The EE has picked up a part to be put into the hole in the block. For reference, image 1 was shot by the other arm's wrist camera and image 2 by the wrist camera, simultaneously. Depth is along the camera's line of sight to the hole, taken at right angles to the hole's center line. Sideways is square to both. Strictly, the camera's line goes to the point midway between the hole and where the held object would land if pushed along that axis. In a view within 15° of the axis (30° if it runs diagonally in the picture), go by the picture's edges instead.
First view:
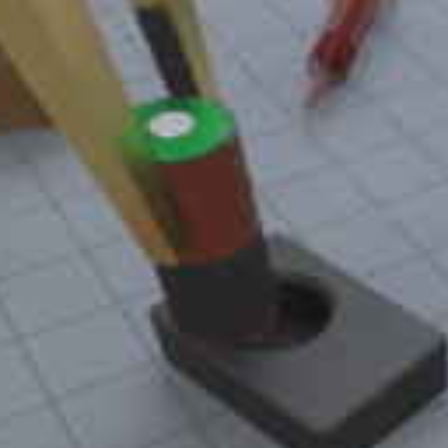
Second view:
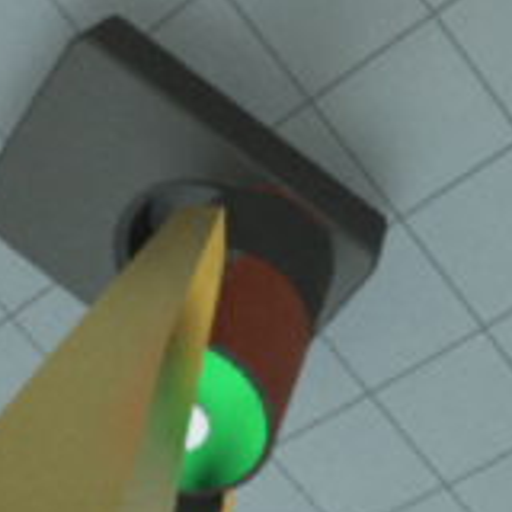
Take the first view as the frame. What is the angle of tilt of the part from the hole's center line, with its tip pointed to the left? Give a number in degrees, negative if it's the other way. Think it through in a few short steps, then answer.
Tip at (227, 311)
50 mm back along its center line: (172, 128)
If it were straight, that would be at (174, 128)
The difference has a component of 1.2 px to the left
At about 4.98 px/mm, that's 1.2 / 4.98 = 0.2 mm
Its back end leans asin(0.2 / 50) = 0° that way
Answer: 0

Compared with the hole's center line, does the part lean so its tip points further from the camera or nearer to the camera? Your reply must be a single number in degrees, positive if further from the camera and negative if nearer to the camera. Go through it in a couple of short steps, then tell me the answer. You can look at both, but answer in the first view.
If it were straight, the part would be seen about 50° from end-on
It's seen about 50° from end-on
Its back end leans 50 - 50 = 0°
Answer: 0
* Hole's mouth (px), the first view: (275, 310)
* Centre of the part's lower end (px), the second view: (259, 256)
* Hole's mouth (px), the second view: (195, 260)
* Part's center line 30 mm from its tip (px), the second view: (215, 342)
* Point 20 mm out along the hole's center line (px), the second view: (160, 313)
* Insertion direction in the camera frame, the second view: [0.19, -0.33, 0.92]
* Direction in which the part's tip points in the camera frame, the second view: [0.19, -0.33, 0.92]
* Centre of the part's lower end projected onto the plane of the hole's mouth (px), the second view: (259, 256)
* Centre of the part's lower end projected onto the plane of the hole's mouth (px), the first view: (227, 312)

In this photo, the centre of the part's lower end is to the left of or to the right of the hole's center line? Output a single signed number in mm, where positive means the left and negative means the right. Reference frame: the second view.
-9.2

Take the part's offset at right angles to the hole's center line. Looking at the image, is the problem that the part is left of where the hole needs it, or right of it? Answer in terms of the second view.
It's right of it.
